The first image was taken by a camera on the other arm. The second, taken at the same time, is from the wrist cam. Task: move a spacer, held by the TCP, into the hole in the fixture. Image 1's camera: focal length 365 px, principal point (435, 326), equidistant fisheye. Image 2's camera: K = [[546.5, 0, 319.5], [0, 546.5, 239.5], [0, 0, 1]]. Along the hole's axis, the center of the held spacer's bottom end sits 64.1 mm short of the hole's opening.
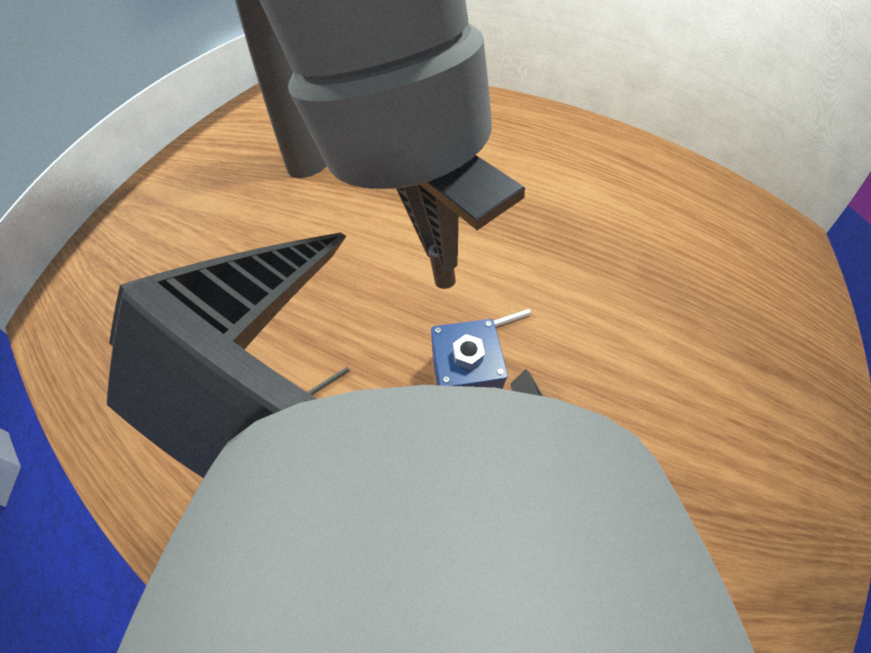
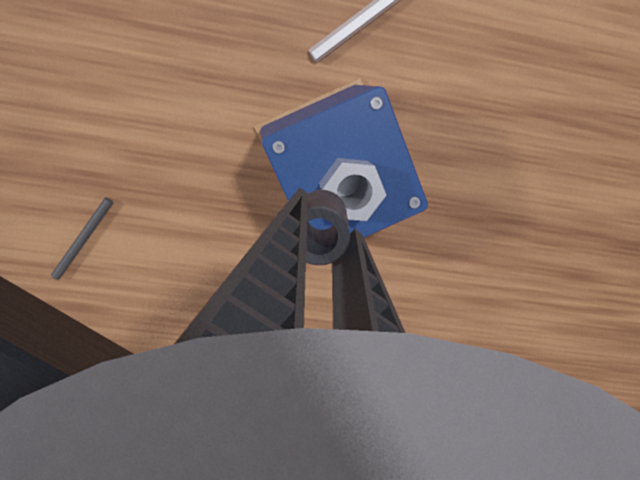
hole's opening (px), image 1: (468, 348)
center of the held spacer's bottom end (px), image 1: (445, 281)
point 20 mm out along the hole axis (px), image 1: (470, 335)
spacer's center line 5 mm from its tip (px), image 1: (444, 275)
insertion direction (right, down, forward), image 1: [0.02, 0.53, 0.85]
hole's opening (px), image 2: (354, 192)
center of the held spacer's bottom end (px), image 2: (322, 214)
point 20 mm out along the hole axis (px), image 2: (365, 203)
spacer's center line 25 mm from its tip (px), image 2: (319, 235)
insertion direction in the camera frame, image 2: [-0.12, -0.28, 0.95]
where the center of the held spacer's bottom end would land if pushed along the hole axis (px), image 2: (301, 173)
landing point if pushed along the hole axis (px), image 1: (444, 334)
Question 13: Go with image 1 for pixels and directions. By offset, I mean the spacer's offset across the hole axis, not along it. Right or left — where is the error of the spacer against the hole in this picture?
Left
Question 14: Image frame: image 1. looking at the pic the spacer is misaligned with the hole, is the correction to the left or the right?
to the right
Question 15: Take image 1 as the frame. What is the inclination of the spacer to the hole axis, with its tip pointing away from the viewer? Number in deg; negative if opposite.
-4.9
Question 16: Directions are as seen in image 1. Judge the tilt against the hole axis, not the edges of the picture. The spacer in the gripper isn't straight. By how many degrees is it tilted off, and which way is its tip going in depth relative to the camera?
4.9°, tip toward the camera
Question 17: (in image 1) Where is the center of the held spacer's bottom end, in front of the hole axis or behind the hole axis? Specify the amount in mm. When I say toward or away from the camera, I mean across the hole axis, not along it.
behind, 11.2 mm
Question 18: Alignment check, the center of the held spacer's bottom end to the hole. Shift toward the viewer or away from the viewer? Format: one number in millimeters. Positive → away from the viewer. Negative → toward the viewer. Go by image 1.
-11.2
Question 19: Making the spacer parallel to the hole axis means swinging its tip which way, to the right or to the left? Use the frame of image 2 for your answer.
left
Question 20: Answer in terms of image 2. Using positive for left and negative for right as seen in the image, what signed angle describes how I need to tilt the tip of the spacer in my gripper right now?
8.3°
